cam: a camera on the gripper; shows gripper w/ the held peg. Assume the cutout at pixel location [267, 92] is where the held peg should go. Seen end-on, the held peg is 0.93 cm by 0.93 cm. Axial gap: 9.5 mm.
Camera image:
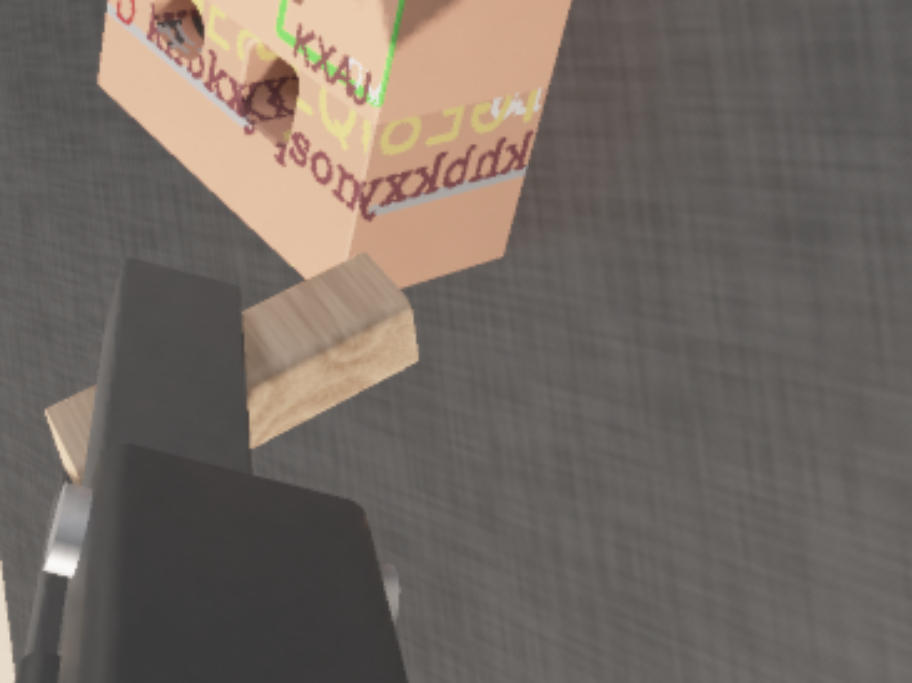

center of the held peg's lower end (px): (389, 306)
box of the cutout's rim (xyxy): [236, 36, 299, 150]
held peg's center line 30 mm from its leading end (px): (123, 442)
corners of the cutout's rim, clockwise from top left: (249, 36), (299, 74), (285, 150), (236, 109)
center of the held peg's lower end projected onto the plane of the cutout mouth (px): (457, 284)
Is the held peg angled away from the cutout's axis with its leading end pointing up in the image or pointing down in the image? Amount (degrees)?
up, 10.8°
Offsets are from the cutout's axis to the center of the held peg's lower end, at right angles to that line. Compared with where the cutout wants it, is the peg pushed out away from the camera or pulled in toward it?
Pulled in
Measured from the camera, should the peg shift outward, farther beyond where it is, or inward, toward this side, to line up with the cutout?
Outward
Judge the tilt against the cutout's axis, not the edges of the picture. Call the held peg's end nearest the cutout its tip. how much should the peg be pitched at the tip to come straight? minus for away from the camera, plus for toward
-18.8°
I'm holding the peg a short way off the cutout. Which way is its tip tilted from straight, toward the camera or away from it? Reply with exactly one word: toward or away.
toward
